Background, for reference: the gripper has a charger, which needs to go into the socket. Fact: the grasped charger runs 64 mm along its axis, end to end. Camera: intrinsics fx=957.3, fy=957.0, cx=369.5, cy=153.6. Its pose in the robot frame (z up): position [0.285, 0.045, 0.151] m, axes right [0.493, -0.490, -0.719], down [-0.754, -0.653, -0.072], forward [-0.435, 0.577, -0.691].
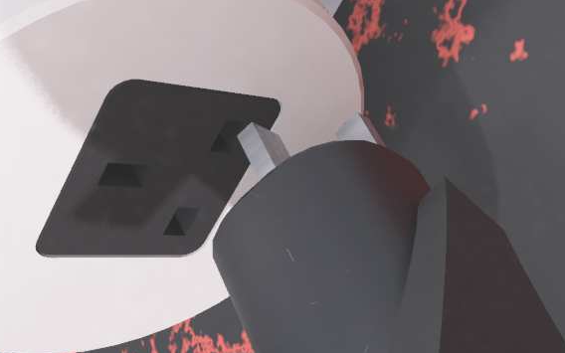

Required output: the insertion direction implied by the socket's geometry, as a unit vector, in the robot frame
[0.00, 1.00, 0.00]
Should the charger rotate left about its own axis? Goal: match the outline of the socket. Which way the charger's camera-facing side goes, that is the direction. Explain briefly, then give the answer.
Across its leading end, its midline runs from (231, 191) to (334, 97)
Matched to the socket, that would run from (247, 195) to (319, 92)
So it's rolled about 17° right
=> yes
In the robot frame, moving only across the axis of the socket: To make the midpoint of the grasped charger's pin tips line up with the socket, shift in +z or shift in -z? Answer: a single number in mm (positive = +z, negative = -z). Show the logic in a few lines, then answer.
Move right ≈ -22.3 mm, along [0.75, 0.00, -0.66]
Move away from the camera ≈ -6.1 mm, along [-0.66, 0.00, -0.75]
z: -22.3 × -0.66 + -6.1 × -0.75 = 19.3 mm
=> 19.3
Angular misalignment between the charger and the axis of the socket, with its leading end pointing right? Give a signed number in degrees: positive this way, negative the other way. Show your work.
Leading end at (282, 145)
30 mm back along its center line: (346, 267)
If it were straight, that would be at (357, 257)
The difference has a component of 13.6 px left
At about 5.73 px/mm, that's 13.6 / 5.73 = 2.4 mm
Its rear end leans asin(2.4 / 30) = 5° that way, so its leading end points right
=> 5
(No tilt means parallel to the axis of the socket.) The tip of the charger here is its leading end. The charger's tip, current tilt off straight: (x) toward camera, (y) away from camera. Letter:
x
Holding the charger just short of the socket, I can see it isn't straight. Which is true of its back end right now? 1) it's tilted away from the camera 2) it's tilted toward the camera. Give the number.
1
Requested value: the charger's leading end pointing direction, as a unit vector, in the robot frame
[0.09, 1.00, -0.02]
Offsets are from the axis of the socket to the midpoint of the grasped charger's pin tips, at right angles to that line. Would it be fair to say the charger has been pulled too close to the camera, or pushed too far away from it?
pushed
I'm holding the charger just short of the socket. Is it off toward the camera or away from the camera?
It's off away from the camera.
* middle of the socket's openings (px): (162, 177)
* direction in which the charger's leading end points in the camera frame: [-0.43, -0.71, 0.55]
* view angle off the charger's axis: 53°
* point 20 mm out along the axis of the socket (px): (204, 254)
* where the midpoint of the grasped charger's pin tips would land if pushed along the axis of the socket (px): (274, 134)
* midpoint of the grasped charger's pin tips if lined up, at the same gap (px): (168, 189)
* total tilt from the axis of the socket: 5°
